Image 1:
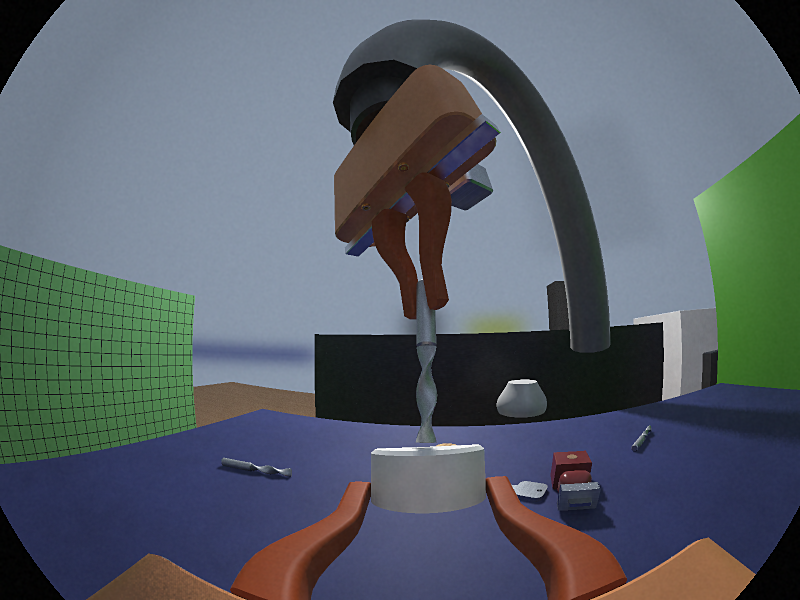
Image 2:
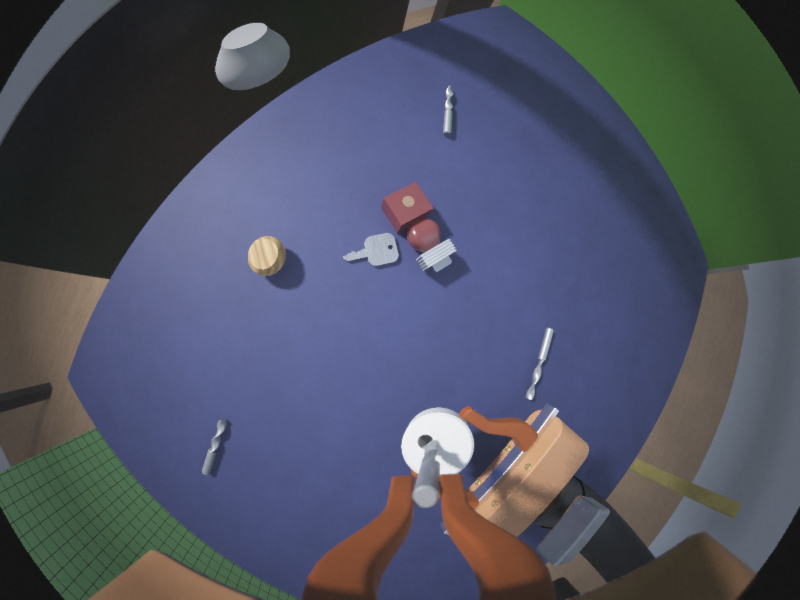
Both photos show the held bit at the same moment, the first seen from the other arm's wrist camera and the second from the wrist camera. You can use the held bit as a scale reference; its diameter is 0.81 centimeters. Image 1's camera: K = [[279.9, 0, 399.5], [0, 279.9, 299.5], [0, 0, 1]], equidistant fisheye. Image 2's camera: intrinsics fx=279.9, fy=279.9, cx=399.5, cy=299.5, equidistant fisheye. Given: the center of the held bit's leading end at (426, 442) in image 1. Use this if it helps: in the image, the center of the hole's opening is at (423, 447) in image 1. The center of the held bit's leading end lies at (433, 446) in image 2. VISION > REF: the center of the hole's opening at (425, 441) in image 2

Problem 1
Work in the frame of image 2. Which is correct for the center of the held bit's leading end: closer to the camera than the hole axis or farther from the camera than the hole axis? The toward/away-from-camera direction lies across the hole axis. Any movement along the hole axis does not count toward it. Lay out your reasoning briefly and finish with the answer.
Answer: Image 2: leading end at (433, 446), hole at (425, 441)
Image 1: leading end at (426, 442), hole at (423, 447)
Let g be the gap along the axis, d the offset away from image 2's camera, and s the offset to the right in image 2
s ≈ 4.4 mm
In image 2 it looks 1.8 mm out along the axis: 0.28 g + 0.96 d - 0.05 s = 1.8
In image 1 it looks 1.9 mm out along the axis: 1.0 g - 0.02 d - 0.03 s = 1.9
Solving: g = 2.1 mm, d = 1.5 mm
=> Farther

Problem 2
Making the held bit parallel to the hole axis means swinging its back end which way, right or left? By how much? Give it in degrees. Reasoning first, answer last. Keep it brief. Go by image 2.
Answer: Leading end at (433, 446)
50 mm back along its center line: (428, 477)
If it were straight, that would be at (429, 484)
The difference has a component of 1.8 px left
At about 2.75 px/mm, that's 1.8 / 2.75 = 0.7 mm
Its back end leans asin(0.7 / 50) = 1° that way, so its leading end points right
=> 1° right

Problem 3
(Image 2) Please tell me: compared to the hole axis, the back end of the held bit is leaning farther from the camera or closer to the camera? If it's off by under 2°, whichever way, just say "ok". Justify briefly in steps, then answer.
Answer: If it were straight, the held bit would be seen about 17° from end-on
It's seen about 14° from end-on
Its back end leans 17 - 14 = 3° closer to the camera, so its leading end points farther from the camera
=> Closer
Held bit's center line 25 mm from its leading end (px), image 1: (426, 378)
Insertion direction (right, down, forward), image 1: [0.01, 0.88, -0.48]
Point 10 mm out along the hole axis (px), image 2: (424, 447)
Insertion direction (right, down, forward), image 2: [0.14, 0.22, 0.96]
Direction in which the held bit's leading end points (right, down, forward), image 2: [0.15, 0.28, 0.95]
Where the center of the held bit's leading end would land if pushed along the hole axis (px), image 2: (433, 445)
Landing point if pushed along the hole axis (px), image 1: (426, 448)
